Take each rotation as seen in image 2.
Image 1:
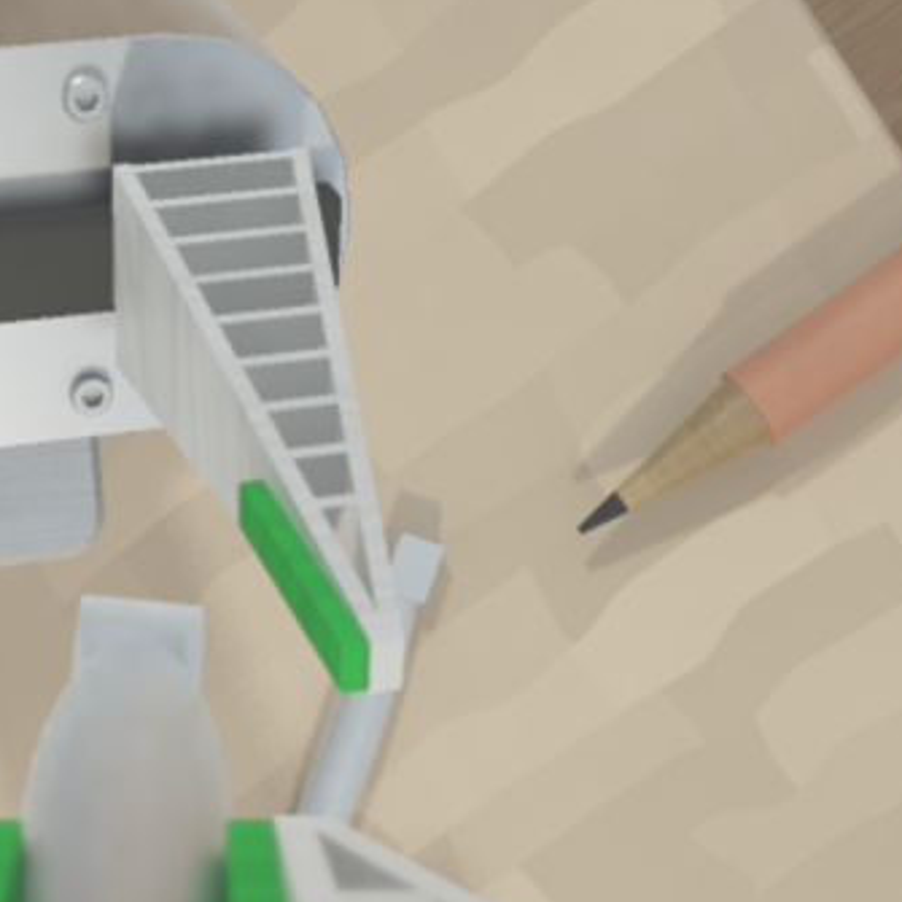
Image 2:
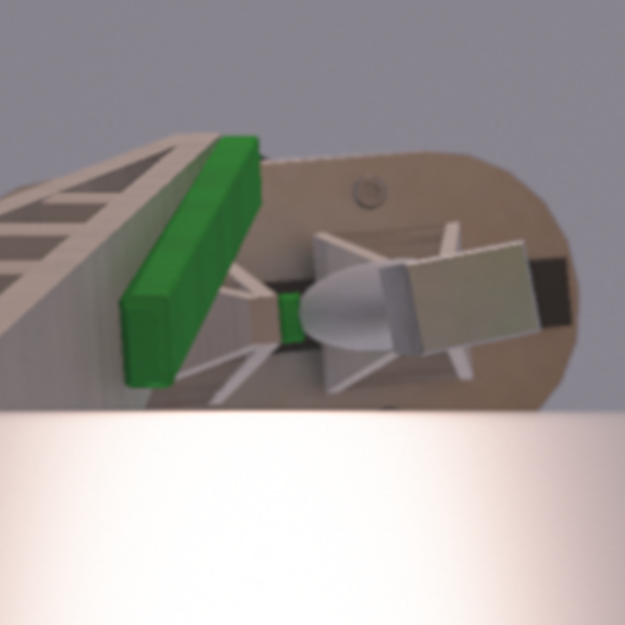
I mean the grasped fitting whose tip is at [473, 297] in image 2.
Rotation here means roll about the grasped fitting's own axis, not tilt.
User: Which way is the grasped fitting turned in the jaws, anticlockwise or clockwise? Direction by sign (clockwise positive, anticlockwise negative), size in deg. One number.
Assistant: -6

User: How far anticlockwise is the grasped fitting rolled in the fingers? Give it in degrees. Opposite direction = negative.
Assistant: 6
